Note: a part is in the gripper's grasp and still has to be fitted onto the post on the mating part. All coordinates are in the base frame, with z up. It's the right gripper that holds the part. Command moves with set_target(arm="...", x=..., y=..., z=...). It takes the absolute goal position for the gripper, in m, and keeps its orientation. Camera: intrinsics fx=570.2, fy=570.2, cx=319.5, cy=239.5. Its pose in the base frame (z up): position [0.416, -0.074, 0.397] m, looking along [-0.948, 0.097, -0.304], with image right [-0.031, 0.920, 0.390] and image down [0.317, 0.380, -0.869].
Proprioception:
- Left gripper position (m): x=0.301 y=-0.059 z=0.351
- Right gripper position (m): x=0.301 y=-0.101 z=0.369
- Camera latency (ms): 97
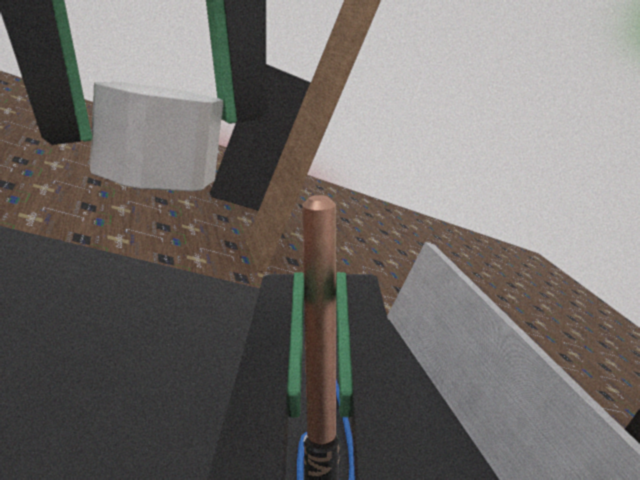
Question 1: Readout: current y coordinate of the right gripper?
-0.101
